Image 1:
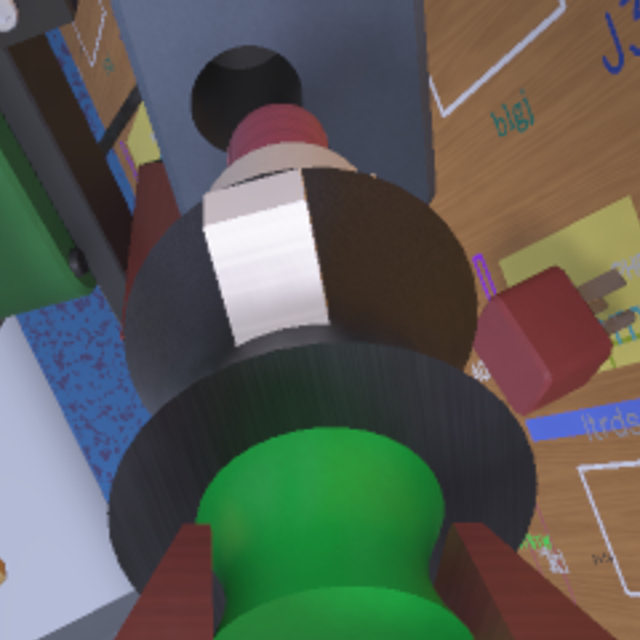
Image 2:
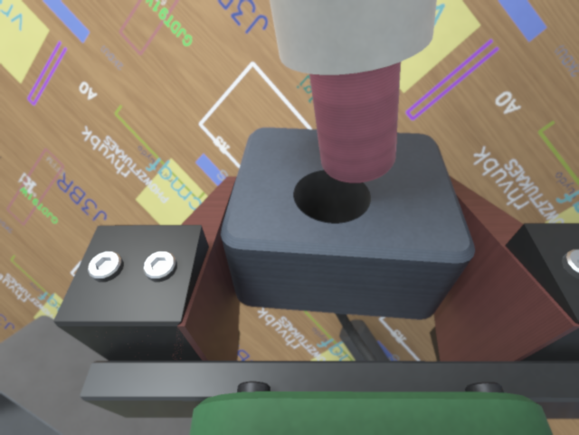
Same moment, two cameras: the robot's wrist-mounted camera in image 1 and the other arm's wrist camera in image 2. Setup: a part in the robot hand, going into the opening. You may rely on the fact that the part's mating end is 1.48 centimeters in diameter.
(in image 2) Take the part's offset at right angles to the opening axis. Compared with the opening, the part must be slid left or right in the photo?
Left
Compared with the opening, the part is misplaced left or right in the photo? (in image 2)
Right
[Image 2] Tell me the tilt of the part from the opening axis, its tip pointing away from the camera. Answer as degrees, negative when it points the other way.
-1
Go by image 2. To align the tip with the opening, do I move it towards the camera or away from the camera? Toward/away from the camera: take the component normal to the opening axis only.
Towards
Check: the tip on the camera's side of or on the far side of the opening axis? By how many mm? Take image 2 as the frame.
Far side, 3.9 mm
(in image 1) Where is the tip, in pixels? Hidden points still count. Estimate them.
(277, 154)
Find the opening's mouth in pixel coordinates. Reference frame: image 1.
(246, 103)
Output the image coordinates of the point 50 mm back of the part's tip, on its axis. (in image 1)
(299, 355)
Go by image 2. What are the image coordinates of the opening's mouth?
(331, 194)
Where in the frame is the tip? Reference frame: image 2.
(357, 160)
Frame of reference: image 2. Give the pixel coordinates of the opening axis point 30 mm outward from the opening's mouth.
(349, 46)
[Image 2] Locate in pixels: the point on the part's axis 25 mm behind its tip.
(352, 25)
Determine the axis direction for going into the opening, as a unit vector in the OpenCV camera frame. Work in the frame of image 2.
[0.01, 0.67, 0.74]
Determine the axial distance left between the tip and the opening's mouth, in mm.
6.8 mm
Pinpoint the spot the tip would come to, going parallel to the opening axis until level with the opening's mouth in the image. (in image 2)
(353, 185)
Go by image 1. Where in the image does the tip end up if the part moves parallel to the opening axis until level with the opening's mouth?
(275, 126)
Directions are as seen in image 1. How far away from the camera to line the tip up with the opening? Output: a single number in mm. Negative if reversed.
-4.2
